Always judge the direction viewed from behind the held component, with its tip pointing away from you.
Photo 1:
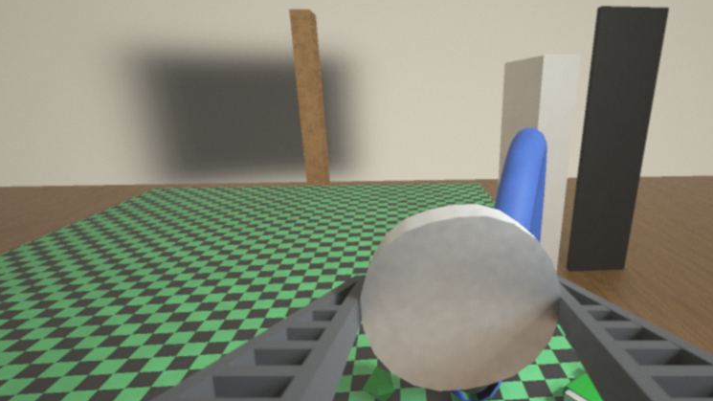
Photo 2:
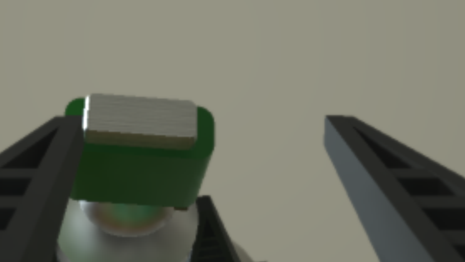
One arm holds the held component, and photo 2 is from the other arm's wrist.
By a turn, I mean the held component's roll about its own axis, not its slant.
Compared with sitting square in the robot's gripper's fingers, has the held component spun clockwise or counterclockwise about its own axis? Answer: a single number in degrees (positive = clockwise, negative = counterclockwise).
-11
